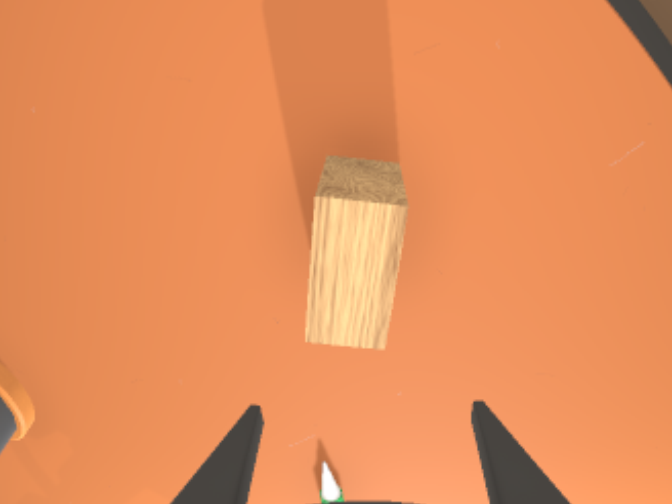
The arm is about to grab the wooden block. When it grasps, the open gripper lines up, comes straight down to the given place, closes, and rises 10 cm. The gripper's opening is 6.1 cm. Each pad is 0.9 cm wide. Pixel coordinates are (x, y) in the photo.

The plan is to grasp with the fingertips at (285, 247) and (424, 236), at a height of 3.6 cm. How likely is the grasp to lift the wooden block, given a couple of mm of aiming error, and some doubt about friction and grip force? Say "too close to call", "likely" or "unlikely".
likely
